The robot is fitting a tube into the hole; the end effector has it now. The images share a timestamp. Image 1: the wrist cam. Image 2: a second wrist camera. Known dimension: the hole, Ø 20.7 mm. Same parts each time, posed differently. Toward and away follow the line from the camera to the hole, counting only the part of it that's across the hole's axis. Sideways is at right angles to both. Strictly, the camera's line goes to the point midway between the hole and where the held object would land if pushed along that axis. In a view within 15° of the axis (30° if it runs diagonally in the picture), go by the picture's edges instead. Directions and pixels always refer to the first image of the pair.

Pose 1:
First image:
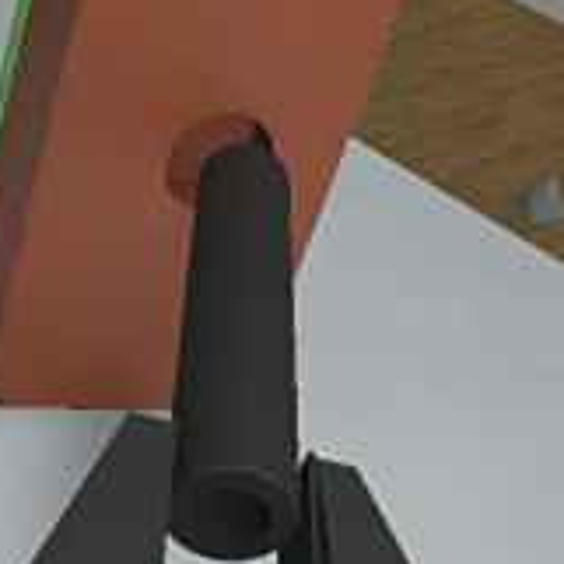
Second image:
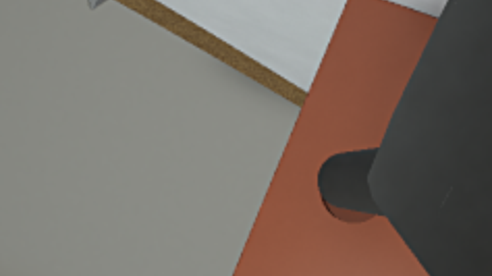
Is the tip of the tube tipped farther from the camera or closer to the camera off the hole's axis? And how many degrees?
14.5 deg farther
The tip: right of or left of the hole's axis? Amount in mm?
1 mm right

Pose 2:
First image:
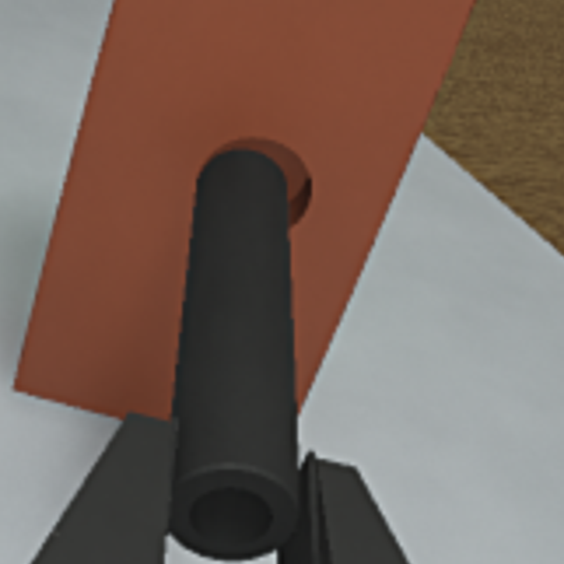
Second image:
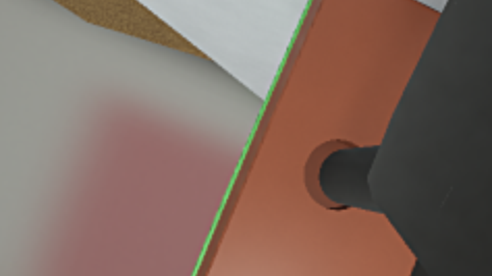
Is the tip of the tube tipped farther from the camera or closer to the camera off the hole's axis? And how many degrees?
0.0 deg
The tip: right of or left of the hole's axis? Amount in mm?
2 mm left

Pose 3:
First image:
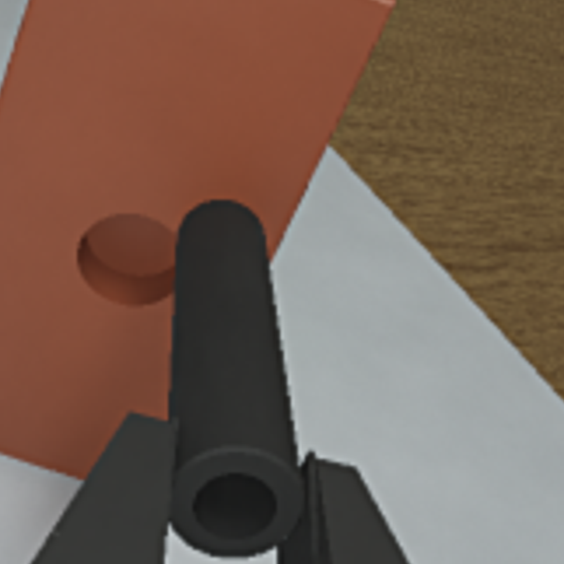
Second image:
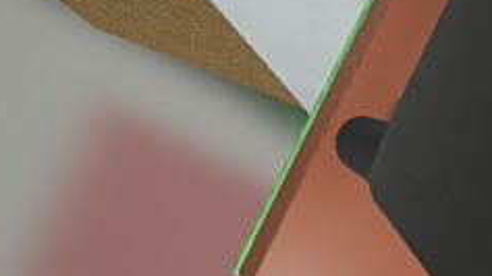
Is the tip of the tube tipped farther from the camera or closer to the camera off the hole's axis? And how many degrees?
9.8 deg farther
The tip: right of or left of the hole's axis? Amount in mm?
16 mm right

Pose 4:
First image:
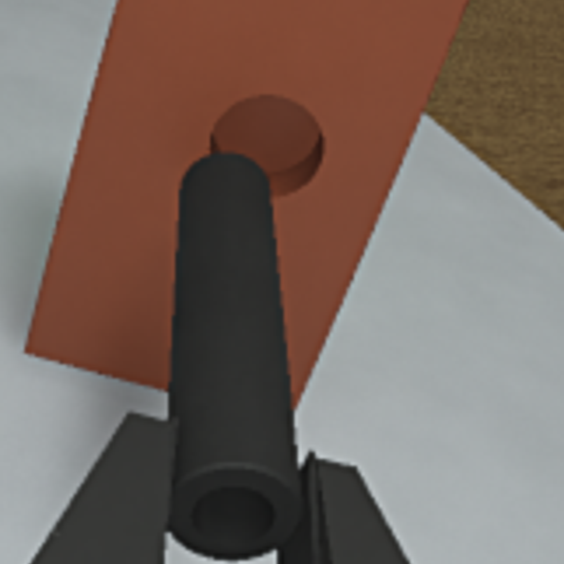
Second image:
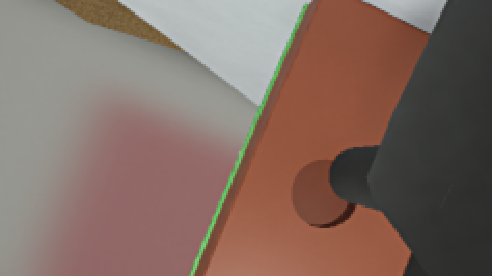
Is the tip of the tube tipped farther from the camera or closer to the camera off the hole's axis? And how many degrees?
0.5 deg farther
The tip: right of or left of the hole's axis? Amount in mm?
7 mm left

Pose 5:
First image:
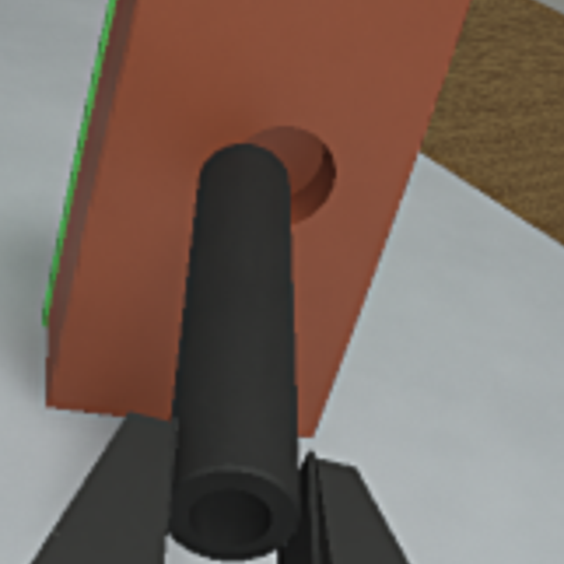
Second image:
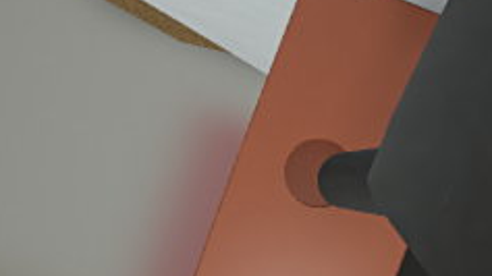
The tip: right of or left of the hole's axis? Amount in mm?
7 mm left
